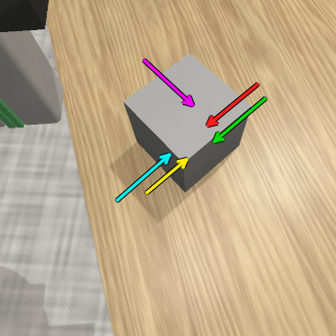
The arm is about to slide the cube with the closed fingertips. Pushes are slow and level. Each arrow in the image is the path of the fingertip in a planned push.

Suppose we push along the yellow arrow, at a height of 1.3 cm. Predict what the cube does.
It slides, and turns counterclockwise by about 35° (seen from above).
